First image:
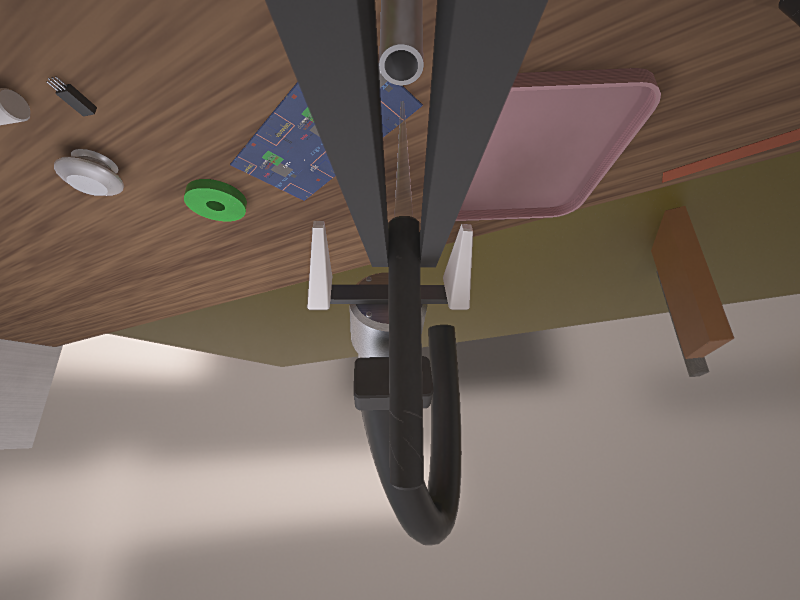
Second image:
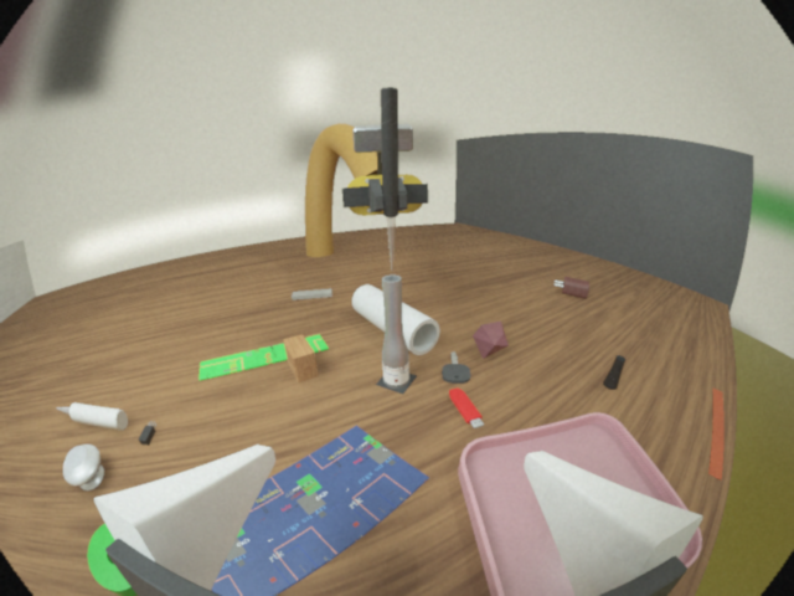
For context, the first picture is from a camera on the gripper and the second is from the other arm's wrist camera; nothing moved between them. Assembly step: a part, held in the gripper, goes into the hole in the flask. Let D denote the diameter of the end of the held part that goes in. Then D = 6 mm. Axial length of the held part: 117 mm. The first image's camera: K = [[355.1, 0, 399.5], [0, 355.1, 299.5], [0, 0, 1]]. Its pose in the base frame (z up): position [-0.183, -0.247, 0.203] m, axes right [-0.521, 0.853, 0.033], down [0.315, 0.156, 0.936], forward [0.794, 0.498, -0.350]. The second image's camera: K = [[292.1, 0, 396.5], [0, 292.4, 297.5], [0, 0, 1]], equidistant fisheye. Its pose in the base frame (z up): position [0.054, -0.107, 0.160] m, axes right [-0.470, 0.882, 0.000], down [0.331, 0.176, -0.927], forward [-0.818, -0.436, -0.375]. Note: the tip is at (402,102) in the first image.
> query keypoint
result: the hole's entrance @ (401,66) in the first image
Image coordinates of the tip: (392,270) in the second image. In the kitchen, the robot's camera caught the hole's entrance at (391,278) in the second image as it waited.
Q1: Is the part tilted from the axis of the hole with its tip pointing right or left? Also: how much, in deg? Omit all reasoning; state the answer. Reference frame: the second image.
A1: Left, 1 deg
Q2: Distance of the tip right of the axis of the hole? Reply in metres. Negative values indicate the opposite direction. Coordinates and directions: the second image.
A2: +0.001
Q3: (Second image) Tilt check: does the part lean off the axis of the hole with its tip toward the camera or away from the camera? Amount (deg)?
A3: Away, 10 deg
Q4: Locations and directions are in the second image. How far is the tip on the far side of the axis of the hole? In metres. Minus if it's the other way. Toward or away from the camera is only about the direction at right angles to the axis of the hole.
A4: -0.006
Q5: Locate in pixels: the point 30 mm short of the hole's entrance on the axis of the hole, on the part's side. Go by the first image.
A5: (400,145)
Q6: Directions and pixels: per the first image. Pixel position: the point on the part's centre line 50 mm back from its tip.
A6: (404,253)
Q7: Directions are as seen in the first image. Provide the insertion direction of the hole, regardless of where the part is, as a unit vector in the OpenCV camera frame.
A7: [0.01, -0.96, 0.29]
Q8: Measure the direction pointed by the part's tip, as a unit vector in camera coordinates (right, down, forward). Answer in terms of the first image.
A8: [-0.01, -0.99, 0.12]
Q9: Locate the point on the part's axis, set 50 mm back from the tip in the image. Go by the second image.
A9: (390,199)
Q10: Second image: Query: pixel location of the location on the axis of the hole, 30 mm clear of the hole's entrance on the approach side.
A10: (389,237)
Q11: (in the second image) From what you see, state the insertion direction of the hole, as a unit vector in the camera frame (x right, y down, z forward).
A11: [0.03, 0.90, 0.43]
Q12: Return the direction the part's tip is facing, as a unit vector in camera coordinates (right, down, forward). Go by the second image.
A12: [0.01, 0.81, 0.58]
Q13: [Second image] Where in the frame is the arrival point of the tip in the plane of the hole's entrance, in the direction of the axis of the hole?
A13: (392,281)
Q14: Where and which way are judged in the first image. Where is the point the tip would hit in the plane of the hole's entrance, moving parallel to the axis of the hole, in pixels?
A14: (402,82)
